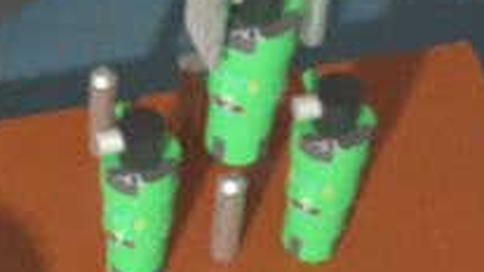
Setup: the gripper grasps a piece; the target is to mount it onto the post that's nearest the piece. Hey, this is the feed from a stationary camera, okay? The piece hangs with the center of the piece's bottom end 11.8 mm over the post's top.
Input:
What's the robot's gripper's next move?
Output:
Swing the piece's back end 2.8° farther from the camera, pivoting on its leading end. Shift the piece 2.0 mm closer to the camera. Then guide it straight on.
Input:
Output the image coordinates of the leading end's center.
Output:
(237, 140)
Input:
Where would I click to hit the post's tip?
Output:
(232, 177)
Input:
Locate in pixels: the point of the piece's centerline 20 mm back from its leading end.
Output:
(245, 87)
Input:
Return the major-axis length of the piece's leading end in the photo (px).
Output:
63
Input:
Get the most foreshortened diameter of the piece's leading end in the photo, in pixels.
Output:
49
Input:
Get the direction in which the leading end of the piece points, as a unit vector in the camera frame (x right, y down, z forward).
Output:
[0.06, 0.50, 0.86]
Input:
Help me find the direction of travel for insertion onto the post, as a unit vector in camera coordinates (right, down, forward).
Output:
[0.07, 0.55, 0.83]
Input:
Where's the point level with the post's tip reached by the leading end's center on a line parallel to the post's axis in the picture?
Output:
(233, 171)
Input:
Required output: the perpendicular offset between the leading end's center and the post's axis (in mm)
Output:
2.0
